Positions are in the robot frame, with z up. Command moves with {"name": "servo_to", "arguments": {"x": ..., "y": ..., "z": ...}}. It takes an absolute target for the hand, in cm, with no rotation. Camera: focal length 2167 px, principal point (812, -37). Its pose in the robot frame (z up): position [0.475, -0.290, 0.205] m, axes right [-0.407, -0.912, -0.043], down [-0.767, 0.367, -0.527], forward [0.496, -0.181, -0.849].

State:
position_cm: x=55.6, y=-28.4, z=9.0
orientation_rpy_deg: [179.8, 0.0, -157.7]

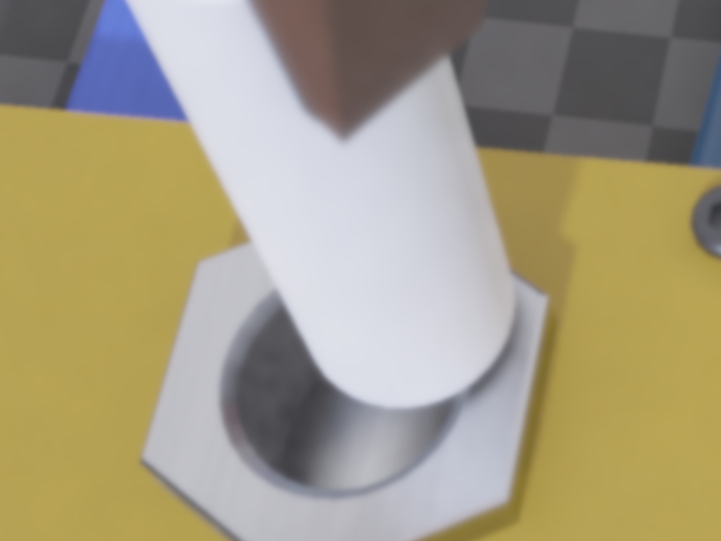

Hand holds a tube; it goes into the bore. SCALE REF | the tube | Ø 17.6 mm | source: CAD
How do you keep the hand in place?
{"name": "servo_to", "arguments": {"x": 55.6, "y": -28.4, "z": 9.0}}
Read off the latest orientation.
[179.8, 0.0, -157.7]
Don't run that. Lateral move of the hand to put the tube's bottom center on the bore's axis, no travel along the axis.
{"name": "servo_to", "arguments": {"x": 55.3, "y": -27.7, "z": 9.0}}
